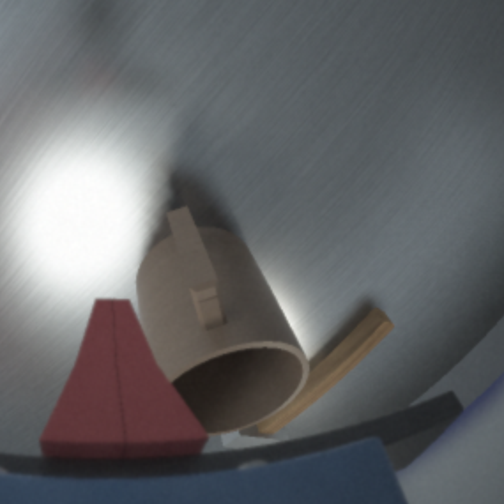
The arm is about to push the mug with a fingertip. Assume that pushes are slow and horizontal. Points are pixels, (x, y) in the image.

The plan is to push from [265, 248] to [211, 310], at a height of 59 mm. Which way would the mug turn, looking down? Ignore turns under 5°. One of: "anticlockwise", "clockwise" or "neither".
anticlockwise
